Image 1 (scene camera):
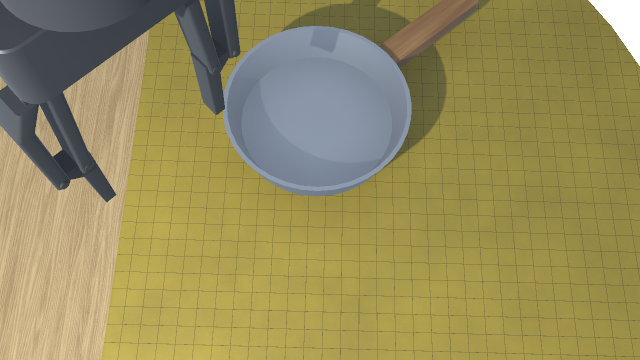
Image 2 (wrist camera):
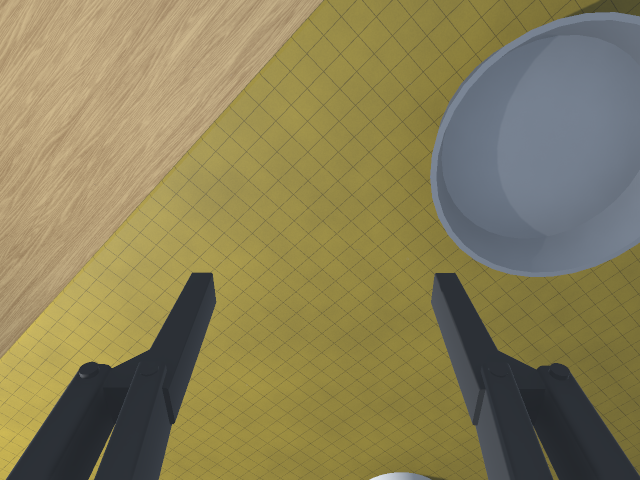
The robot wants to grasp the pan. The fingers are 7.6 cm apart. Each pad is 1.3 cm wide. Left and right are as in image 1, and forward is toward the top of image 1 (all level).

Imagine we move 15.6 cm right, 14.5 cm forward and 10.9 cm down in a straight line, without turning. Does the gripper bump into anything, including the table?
No.
